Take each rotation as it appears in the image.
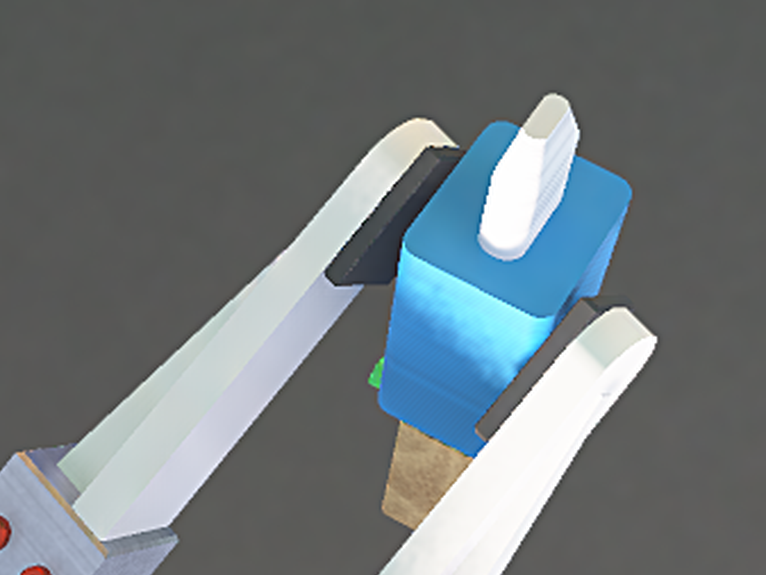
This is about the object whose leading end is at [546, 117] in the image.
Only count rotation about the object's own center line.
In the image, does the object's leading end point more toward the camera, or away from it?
toward
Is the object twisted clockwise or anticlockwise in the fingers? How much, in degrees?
anticlockwise, 18 deg
